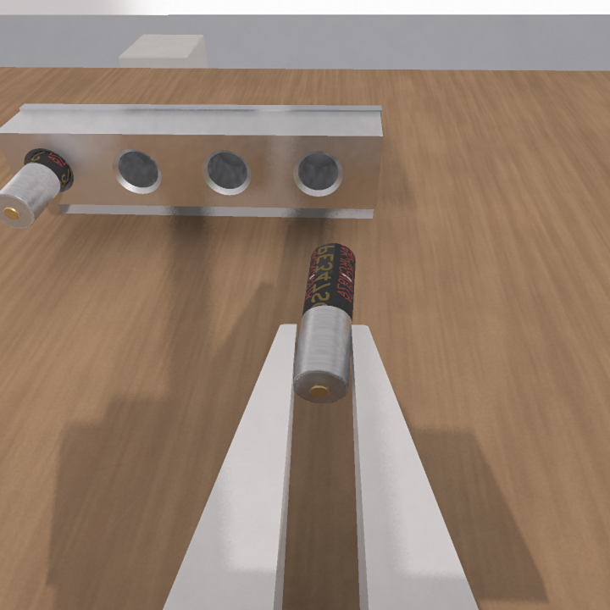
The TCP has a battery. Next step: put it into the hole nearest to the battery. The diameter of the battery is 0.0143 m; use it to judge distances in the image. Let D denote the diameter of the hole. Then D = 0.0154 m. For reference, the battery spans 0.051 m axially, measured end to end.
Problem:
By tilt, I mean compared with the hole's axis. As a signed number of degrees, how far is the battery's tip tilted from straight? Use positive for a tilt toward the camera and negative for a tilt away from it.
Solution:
+3°
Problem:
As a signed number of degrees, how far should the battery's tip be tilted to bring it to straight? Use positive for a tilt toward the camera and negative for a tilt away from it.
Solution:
-3°
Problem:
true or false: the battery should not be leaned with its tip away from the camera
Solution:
false
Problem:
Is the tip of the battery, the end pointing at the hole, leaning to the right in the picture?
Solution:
Yes
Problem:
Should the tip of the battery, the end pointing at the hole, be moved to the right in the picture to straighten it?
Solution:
No
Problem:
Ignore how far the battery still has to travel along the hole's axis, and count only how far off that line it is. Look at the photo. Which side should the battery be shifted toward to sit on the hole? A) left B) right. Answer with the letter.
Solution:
A
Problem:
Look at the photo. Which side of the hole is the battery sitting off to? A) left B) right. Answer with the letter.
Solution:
B
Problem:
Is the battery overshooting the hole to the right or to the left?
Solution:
right
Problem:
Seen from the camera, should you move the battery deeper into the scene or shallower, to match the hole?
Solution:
Shallower
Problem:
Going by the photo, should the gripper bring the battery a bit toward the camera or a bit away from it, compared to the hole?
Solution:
A bit toward the camera, 5 mm.
